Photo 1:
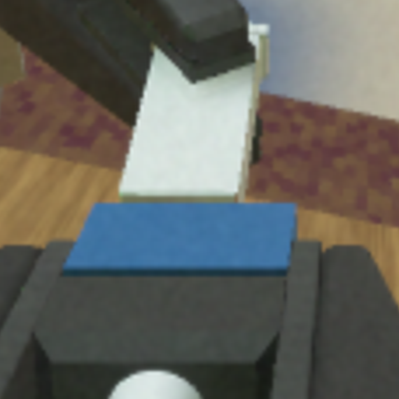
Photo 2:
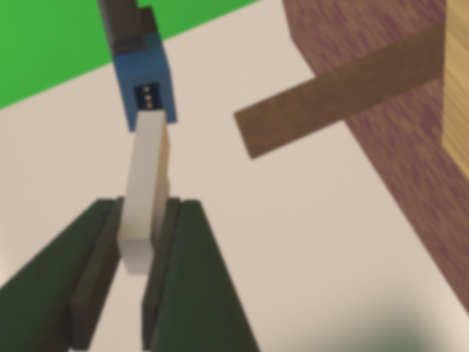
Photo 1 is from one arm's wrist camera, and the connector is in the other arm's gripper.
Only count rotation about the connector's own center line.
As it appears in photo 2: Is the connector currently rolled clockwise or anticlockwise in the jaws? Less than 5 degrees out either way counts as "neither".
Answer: neither
